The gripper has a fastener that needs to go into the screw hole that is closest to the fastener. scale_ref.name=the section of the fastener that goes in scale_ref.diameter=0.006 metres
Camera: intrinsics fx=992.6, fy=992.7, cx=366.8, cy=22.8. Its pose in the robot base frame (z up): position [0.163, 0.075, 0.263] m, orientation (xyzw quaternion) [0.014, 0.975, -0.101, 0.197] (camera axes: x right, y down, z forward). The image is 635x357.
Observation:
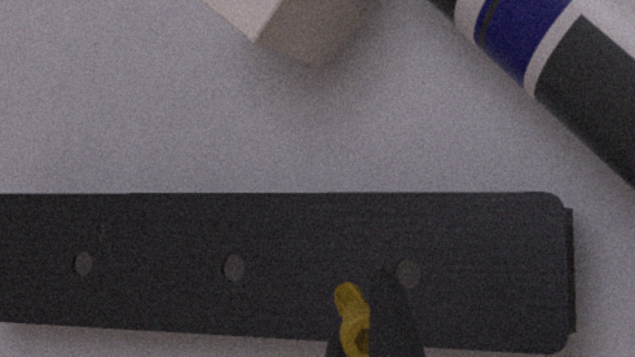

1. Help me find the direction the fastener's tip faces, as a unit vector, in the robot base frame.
[0.50, -0.16, -0.85]
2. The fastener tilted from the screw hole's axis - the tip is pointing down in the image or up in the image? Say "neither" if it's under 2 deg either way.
up
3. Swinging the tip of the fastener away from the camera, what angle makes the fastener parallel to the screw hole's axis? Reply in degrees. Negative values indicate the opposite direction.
-29
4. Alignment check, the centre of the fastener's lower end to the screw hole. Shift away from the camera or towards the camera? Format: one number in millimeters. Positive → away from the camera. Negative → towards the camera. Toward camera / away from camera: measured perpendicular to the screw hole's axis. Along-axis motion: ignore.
0.5
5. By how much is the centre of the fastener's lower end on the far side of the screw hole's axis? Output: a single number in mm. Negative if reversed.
-0.5
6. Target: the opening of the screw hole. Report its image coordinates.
(406, 273)
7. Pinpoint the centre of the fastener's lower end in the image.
(347, 295)
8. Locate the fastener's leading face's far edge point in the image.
(334, 298)
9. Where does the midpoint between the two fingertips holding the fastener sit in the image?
(362, 305)
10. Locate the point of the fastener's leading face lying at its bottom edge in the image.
(348, 309)
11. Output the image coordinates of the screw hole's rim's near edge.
(420, 271)
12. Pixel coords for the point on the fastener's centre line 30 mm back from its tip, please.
(364, 332)
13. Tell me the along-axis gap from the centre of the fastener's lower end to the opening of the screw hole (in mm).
39.2 mm
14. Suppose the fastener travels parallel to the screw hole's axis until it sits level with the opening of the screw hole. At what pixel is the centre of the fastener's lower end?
(410, 286)
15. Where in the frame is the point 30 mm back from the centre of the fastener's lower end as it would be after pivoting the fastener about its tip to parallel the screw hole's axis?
(282, 304)
